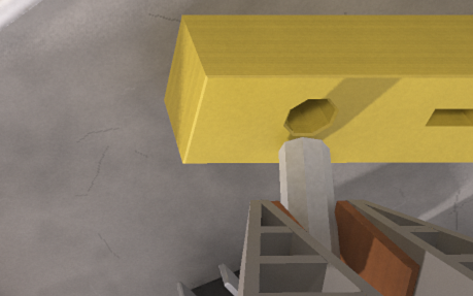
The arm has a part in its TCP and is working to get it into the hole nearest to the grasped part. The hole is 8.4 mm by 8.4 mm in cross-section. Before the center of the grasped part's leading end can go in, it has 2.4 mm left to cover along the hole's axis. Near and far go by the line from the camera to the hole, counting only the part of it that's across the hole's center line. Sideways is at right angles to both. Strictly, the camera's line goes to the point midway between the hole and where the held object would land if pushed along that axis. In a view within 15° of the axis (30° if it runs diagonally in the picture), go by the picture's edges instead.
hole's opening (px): [310, 117]
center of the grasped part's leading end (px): [303, 150]
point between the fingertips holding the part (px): [301, 234]
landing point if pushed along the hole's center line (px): [299, 141]
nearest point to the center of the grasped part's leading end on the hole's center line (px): [315, 126]
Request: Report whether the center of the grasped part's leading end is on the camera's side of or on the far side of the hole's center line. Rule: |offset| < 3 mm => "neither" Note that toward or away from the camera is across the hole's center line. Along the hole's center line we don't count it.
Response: far side
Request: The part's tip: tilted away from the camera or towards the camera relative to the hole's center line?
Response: towards
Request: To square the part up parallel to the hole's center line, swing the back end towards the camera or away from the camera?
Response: towards
